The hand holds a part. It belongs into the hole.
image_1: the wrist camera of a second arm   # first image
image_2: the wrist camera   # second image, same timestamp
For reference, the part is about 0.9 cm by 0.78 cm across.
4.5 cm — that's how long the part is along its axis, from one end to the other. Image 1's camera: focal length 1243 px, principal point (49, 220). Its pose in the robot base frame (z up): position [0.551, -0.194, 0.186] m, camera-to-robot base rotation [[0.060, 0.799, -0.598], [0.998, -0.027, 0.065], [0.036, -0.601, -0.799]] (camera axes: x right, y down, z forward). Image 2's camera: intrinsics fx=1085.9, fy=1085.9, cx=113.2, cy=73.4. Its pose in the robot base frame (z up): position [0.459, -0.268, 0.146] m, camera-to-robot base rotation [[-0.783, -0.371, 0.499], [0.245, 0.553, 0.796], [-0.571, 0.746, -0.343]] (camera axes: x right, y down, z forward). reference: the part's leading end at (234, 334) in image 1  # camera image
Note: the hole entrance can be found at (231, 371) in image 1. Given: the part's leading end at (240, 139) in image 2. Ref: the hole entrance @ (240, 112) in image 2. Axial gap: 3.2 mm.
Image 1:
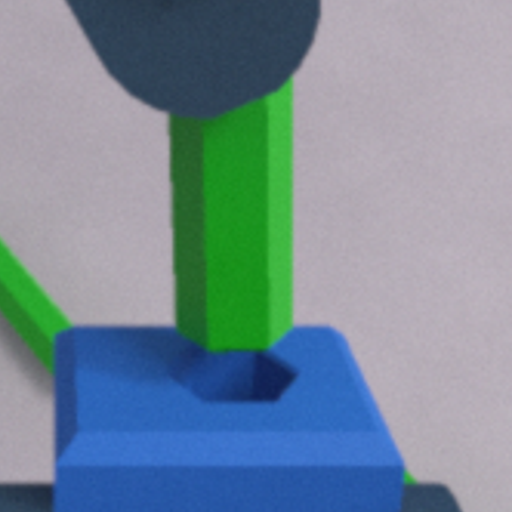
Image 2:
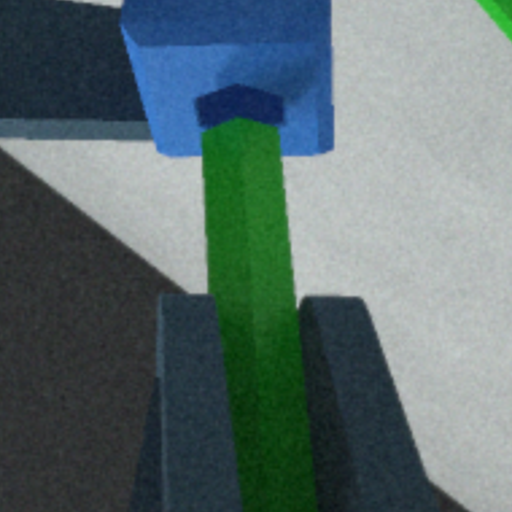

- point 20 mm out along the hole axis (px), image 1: (247, 124)
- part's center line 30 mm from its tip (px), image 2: (261, 432)
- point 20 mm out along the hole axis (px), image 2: (235, 295)
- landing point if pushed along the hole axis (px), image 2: (240, 112)
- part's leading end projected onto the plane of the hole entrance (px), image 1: (232, 371)

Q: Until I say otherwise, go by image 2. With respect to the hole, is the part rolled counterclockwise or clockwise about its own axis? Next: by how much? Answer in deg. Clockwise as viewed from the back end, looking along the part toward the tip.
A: clockwise, 3.0°

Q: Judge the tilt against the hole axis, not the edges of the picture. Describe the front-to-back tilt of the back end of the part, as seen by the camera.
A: Leaning toward the camera

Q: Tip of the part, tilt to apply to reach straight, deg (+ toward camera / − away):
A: 3.9°

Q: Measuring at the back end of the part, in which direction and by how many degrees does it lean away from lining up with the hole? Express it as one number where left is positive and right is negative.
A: -4.7°

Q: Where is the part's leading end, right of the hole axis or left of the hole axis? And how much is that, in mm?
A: 0.0 mm

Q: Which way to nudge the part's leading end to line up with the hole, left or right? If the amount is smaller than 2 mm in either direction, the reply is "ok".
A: ok
